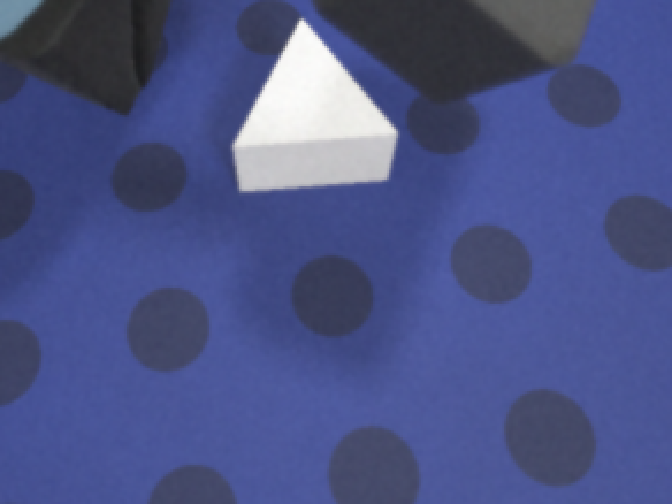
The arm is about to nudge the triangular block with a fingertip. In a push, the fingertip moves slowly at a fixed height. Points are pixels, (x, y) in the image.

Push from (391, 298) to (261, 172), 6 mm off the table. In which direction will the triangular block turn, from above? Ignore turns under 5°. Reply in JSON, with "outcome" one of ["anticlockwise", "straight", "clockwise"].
{"outcome": "clockwise"}
